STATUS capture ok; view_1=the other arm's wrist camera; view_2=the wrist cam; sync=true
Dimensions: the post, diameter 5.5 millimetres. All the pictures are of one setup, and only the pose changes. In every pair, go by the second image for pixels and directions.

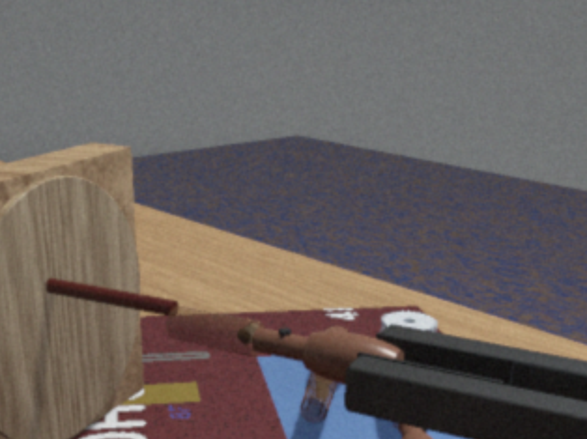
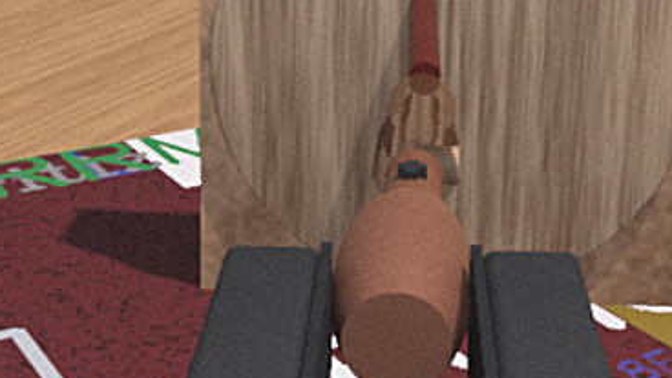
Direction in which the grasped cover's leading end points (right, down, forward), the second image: [0.07, -0.24, 0.97]

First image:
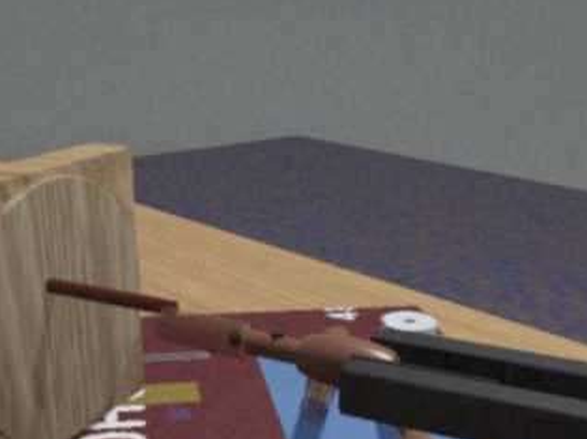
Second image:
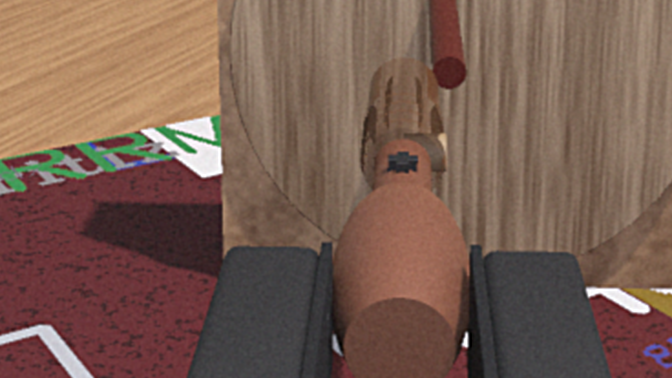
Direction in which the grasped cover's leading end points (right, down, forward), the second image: [0.03, -0.28, 0.96]

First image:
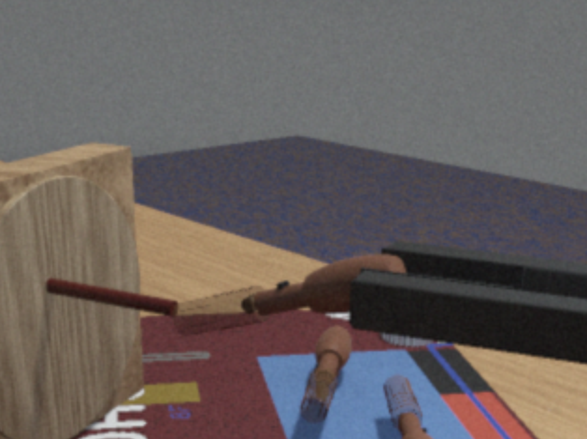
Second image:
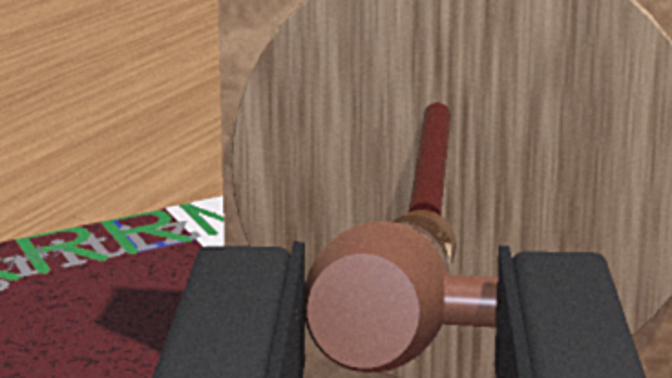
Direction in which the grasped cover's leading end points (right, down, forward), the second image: [0.12, 0.09, 0.99]

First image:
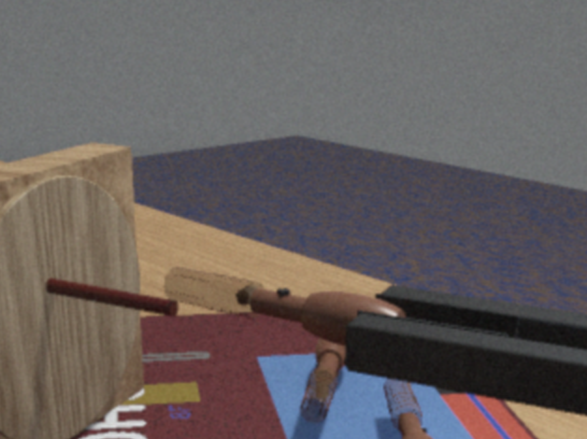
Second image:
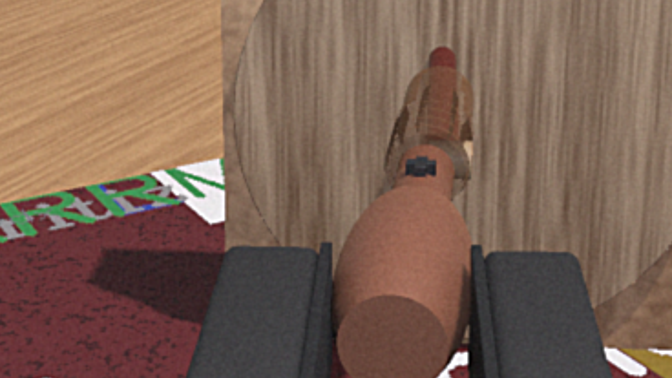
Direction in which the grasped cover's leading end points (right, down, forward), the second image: [0.12, -0.26, 0.96]
